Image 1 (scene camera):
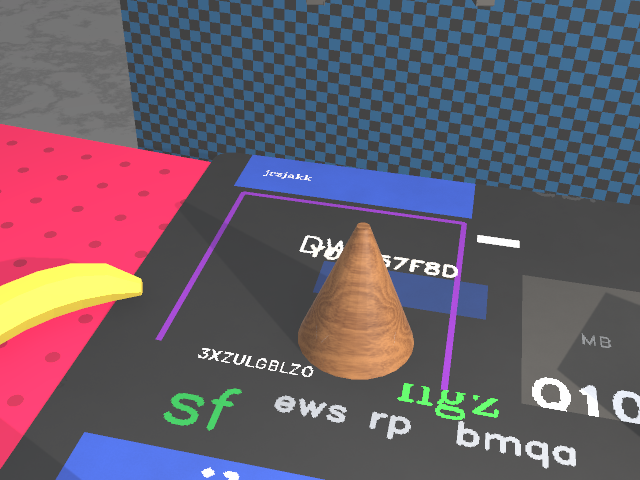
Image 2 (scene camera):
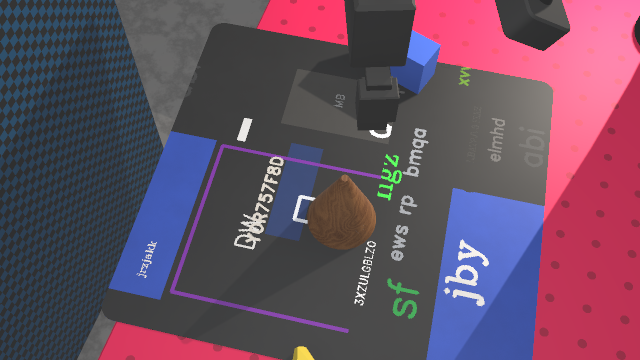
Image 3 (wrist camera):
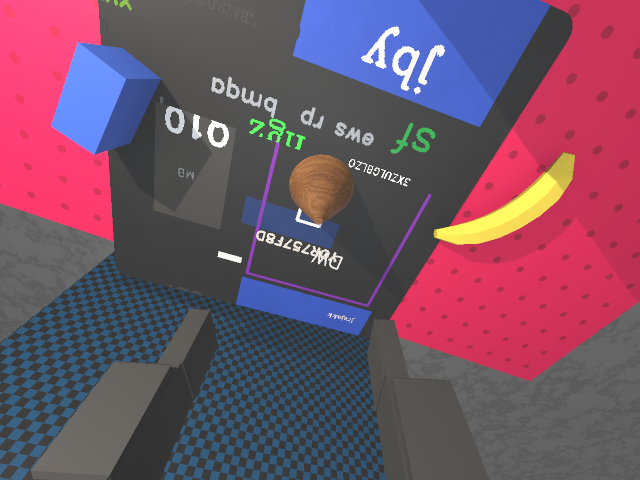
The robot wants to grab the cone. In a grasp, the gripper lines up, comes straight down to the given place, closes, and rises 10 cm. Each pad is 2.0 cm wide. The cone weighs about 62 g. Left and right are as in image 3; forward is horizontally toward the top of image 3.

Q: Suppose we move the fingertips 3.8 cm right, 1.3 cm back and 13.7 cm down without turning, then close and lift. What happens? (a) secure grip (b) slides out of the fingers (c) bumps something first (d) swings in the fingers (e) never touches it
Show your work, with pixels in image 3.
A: Open fingertips: (321, 213) and (394, 217)
Their height above the table: 6.4 cm
Way in: a finger hits the cone at (320, 217).
Answer: c

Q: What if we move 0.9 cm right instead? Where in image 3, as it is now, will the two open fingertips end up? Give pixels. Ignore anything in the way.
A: (236, 328) and (393, 337)

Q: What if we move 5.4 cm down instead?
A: (249, 253) and (358, 259)
